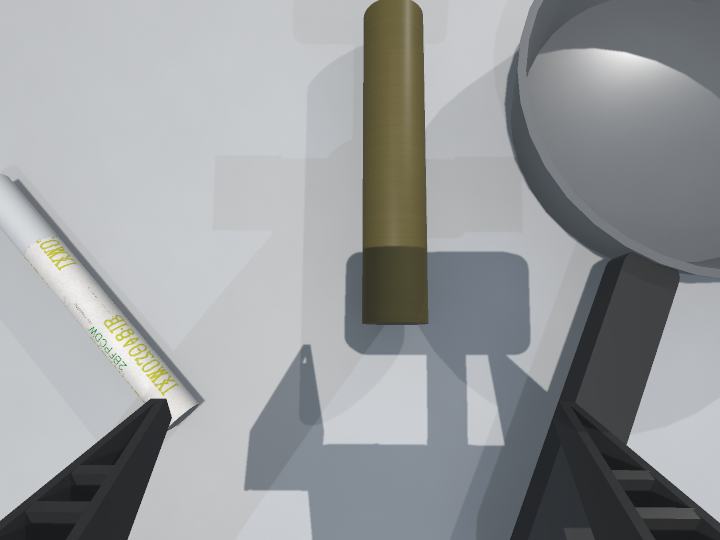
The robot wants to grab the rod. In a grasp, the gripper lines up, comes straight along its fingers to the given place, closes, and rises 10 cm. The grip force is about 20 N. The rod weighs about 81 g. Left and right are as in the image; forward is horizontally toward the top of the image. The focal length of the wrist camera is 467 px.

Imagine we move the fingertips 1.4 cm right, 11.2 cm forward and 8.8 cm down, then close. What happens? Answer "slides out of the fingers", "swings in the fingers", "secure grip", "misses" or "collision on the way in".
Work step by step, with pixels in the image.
Open fingertips: (308, 98) and (484, 99)
Their height above the table: 3.7 cm
Way in: clear.
Between the pads: nothing. They close 0.9 cm short of it.
Answer: misses

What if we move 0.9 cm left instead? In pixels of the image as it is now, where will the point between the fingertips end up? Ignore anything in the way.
(313, 411)

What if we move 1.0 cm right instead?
(413, 410)

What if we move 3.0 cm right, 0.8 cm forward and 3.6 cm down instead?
(475, 361)

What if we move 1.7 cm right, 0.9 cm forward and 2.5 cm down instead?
(433, 357)

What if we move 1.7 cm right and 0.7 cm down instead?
(445, 405)

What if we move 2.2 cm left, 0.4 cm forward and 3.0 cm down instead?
(272, 377)

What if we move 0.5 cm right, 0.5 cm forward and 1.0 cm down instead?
(385, 380)
